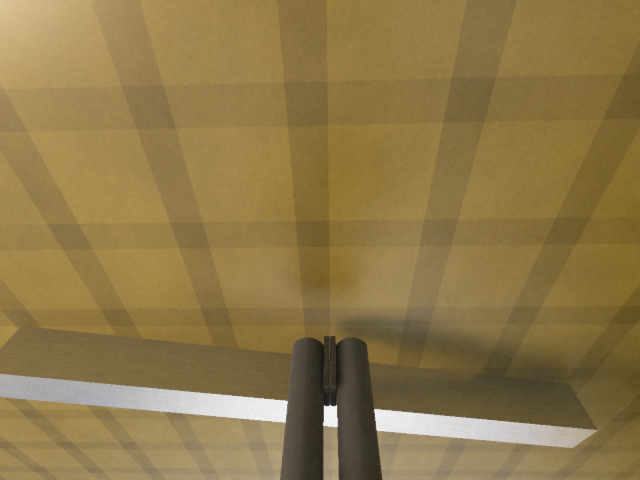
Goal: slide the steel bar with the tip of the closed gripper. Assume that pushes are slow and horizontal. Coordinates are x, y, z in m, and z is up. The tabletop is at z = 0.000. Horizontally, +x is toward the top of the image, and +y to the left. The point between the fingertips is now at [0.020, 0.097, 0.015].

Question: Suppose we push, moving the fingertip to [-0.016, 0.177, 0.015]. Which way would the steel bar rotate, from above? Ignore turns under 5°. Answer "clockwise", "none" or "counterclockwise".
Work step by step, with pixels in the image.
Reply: The push goes from [329, 345] to [158, 389].
In the image, it goes mostly left.
The center of mass is at [309, 389]. Projected to the push's height, it's at [309, 395].
The push's line passes above the center of mass.
Pushing left, above the center of mass, turns it counterclockwise.
Answer: counterclockwise
